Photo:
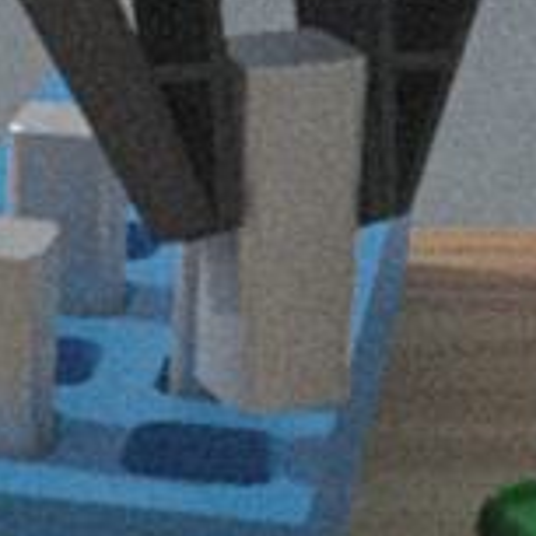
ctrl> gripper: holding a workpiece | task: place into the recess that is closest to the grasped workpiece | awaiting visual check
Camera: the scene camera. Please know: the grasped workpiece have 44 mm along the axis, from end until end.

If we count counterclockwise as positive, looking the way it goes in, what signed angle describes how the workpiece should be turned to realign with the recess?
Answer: -30°

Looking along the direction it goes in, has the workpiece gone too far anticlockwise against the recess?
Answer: Yes

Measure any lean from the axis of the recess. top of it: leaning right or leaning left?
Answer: left

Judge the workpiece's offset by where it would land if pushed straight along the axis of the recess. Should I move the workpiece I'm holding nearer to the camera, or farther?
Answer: I should move it nearer.

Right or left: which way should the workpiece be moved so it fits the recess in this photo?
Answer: left

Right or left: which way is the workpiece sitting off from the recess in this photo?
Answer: right
